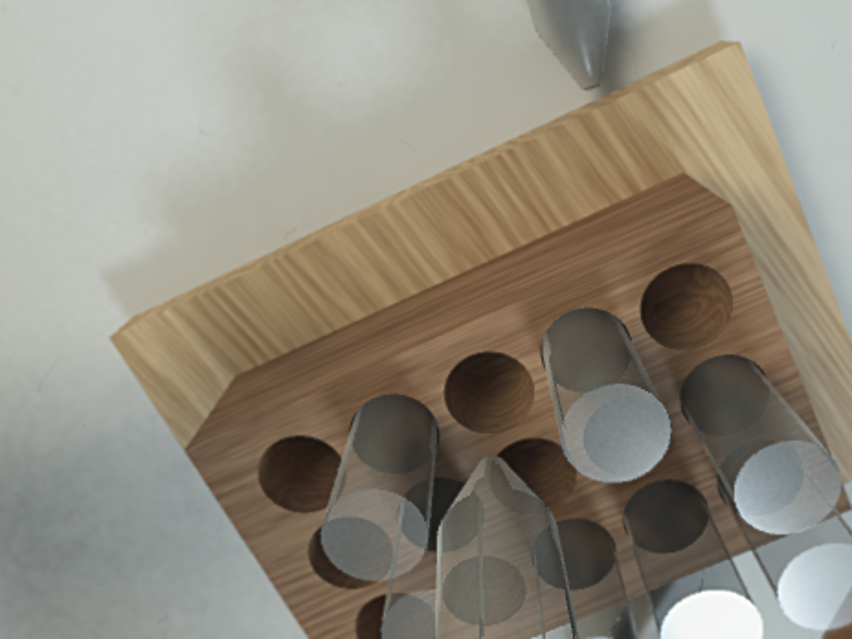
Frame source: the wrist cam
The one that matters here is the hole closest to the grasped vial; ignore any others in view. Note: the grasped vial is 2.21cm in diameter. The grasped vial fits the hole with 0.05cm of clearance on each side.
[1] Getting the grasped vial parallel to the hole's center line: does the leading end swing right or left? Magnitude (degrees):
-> 2 deg right
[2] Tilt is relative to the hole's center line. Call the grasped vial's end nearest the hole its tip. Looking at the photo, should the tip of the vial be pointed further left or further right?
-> It should be pointed further right.
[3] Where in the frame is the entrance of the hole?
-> (489, 393)
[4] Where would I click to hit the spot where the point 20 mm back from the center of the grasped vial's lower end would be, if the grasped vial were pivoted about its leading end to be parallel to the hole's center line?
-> (494, 534)
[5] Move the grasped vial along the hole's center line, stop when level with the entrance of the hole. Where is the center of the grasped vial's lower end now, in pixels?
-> (488, 390)
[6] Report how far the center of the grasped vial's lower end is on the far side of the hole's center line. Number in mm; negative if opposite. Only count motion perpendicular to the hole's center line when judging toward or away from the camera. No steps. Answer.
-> -0.9
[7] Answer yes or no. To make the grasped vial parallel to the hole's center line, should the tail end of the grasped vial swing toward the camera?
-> yes
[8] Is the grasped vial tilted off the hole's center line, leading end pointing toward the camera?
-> yes
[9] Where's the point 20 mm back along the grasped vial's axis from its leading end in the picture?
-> (497, 539)
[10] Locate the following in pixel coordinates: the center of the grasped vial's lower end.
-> (491, 466)
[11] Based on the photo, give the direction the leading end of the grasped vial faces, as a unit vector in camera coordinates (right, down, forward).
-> [-0.05, -0.29, 0.96]
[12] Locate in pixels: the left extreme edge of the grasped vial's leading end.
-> (478, 467)
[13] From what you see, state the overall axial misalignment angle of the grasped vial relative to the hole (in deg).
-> 3
